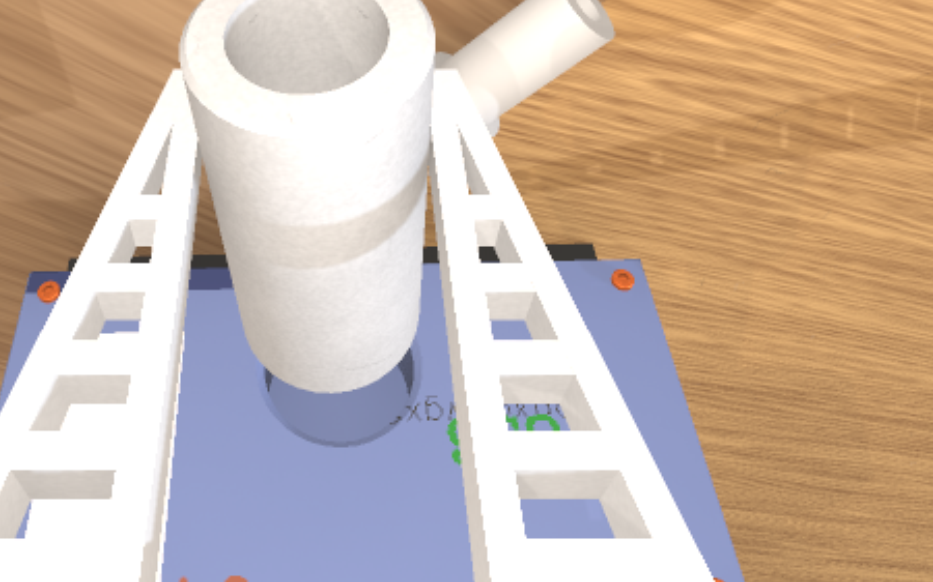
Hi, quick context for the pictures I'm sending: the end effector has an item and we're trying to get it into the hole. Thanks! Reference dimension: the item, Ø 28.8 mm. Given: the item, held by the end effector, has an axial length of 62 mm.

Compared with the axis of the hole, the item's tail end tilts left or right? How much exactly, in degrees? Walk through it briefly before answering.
Tip at (330, 305)
50 mm back along its center line: (312, 102)
If it were straight, that would be at (329, 99)
The difference has a component of 17.6 px left
At about 8.23 px/mm, that's 17.6 / 8.23 = 2.1 mm
Its tail end leans asin(2.1 / 50) = 2° that way, so its tip points right
Answer: Left, 2°
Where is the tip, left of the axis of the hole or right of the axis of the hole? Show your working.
Tip at (330, 305), hole at (338, 361)
Gap along the axis ≈ 37.8 mm
Pushed straight in, it lands at (330, 403)
Its miss has a component of 8.4 px left
Scale that way ≈ 5.1 px/mm
Offset = 8.4 / 5.1 = 1.6 mm
Answer: Left
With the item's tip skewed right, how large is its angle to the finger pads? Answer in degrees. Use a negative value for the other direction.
3
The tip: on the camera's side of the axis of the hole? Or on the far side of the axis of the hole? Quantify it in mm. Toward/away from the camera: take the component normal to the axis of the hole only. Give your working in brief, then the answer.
Tip at (330, 305), hole at (338, 361)
Gap along the axis ≈ 37.8 mm
Pushed straight in, it lands at (330, 403)
Its miss has a component of 41.9 px towards the camera
Scale that way ≈ 4.99 px/mm
Offset = 41.9 / 4.99 = 8.4 mm
Answer: Camera's side, 8.4 mm
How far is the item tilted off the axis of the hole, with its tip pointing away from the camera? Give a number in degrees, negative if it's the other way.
1
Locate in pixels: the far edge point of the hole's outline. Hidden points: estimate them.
(339, 293)
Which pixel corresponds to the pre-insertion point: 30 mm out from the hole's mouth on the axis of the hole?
(340, 283)
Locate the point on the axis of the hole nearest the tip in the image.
(340, 259)
